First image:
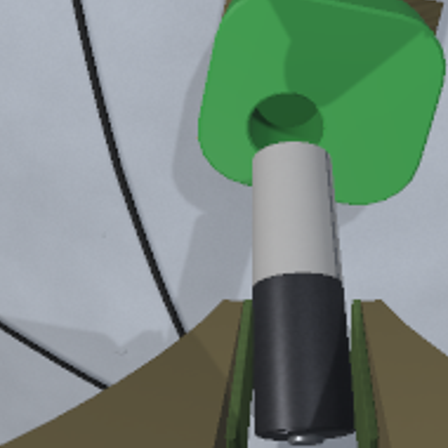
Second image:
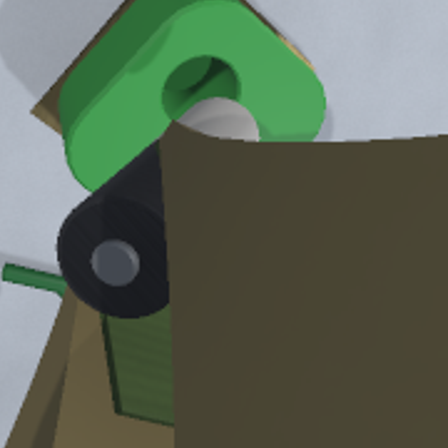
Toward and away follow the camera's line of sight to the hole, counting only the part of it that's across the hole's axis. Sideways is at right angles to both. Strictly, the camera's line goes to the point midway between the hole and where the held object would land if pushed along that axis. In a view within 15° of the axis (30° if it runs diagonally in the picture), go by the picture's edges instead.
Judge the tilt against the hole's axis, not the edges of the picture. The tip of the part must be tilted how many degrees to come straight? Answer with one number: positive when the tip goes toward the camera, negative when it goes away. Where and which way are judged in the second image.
+27°

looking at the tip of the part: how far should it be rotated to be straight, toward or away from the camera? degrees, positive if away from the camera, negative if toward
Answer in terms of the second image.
-27°

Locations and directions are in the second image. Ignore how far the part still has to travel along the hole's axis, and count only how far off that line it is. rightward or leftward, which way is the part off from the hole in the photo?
leftward

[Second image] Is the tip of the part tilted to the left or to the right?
The tip is tilted to the right.

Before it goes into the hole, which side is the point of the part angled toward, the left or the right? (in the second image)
It's angled toward the right.

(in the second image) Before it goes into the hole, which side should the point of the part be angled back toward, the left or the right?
It should be angled back toward the left.
